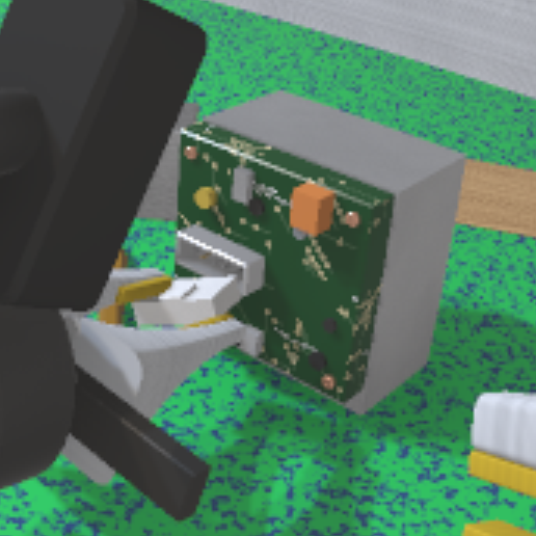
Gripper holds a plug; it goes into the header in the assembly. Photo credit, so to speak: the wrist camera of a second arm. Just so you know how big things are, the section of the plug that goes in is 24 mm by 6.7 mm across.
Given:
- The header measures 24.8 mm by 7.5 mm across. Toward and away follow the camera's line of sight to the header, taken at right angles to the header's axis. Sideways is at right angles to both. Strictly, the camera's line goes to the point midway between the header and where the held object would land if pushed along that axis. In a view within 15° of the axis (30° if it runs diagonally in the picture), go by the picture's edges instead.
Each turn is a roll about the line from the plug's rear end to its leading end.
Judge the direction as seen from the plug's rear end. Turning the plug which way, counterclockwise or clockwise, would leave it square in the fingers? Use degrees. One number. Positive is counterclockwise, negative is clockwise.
-27
